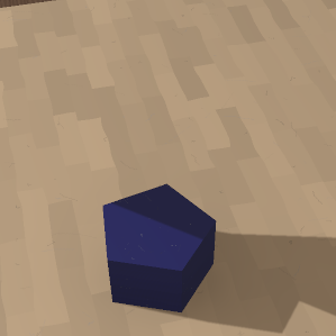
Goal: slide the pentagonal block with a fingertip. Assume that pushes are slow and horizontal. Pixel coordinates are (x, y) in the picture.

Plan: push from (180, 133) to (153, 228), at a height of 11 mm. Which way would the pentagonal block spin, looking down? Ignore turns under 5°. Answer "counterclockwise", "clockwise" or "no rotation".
no rotation
